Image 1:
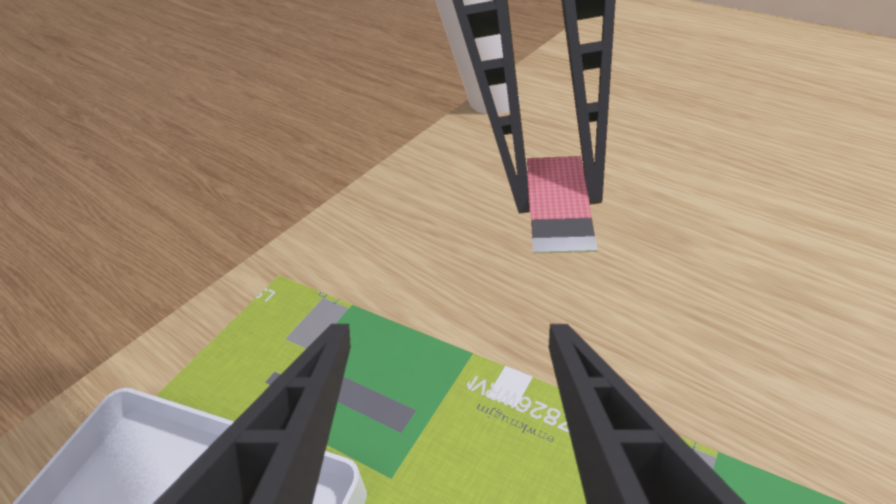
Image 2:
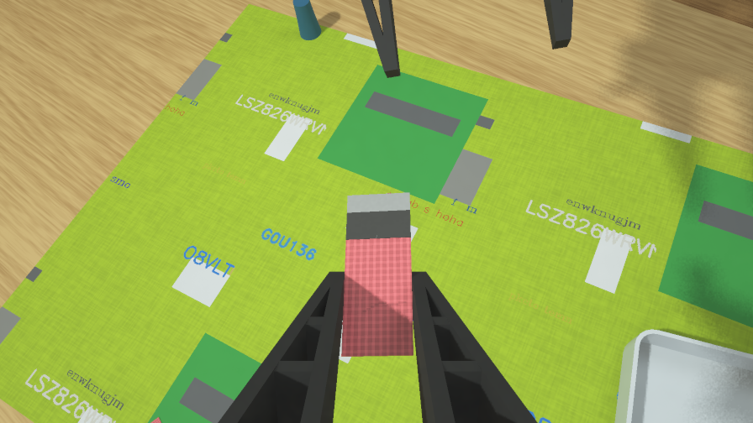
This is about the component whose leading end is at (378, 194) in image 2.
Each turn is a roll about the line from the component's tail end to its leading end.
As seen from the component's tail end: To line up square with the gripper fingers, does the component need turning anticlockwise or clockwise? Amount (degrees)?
7° clockwise

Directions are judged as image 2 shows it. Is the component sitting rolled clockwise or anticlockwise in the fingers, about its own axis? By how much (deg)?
7° anticlockwise

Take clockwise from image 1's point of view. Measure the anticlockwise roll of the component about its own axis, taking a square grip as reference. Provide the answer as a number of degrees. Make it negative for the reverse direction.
-7
